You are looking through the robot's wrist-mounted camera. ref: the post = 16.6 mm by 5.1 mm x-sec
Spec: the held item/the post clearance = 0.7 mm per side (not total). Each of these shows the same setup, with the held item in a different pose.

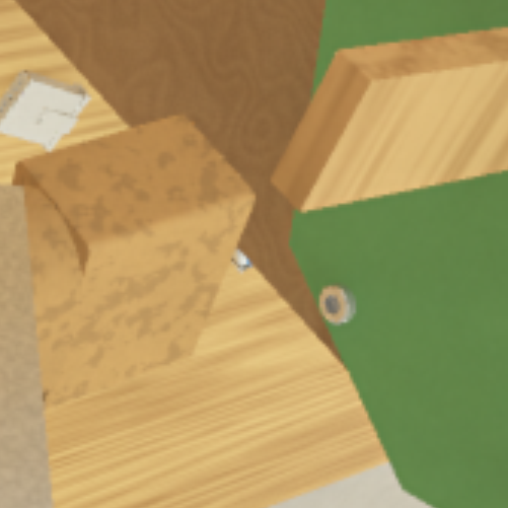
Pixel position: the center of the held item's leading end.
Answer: (187, 238)

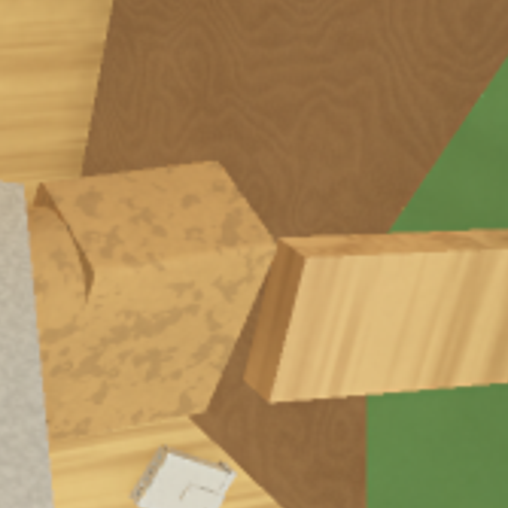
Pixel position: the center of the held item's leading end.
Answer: (211, 289)

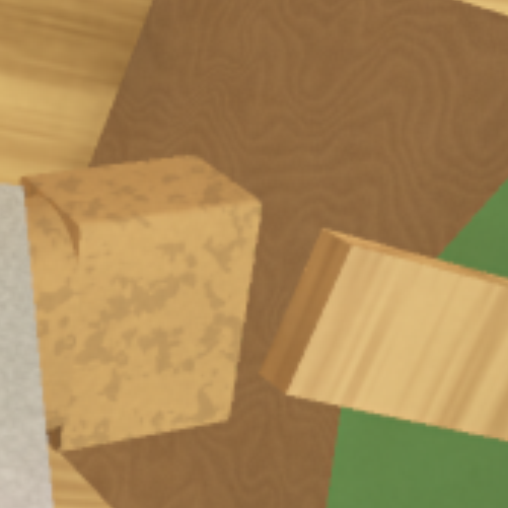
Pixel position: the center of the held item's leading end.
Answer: (212, 287)

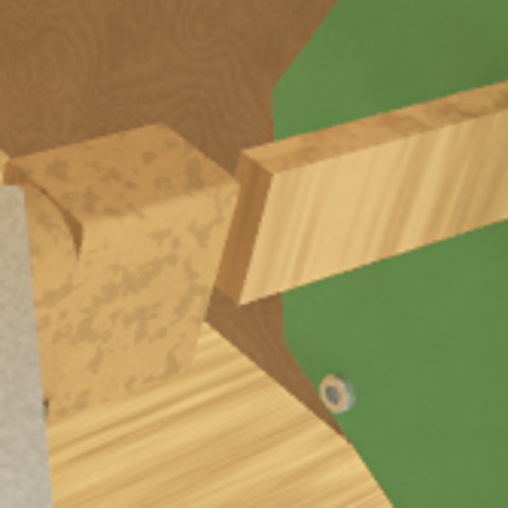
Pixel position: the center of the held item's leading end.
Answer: (175, 250)

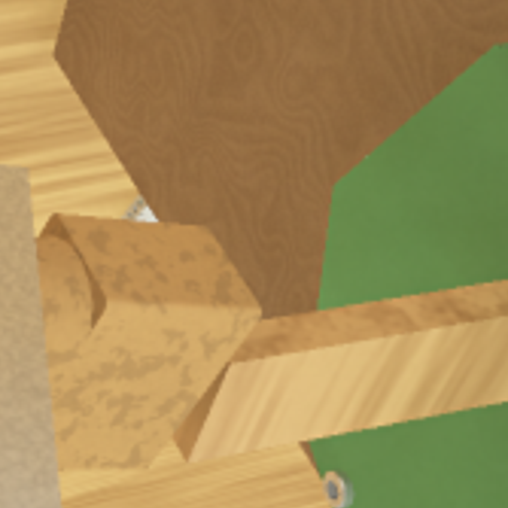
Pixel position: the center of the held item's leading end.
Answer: (176, 350)

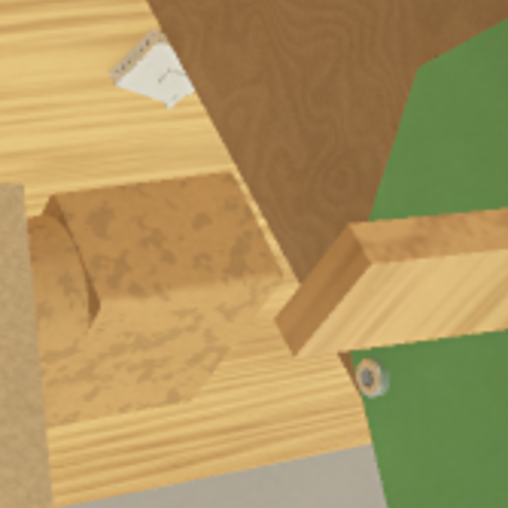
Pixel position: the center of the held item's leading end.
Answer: (210, 291)

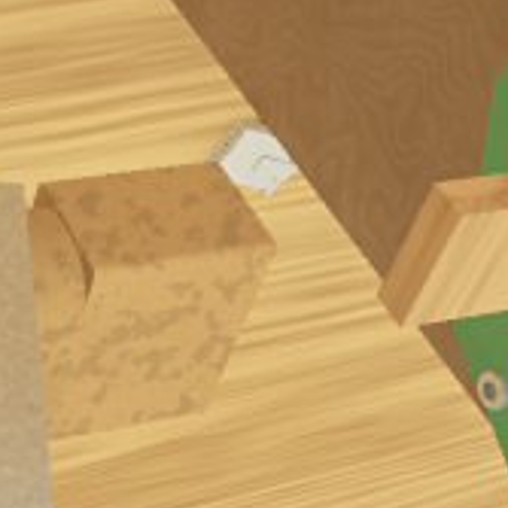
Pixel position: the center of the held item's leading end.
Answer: (211, 289)
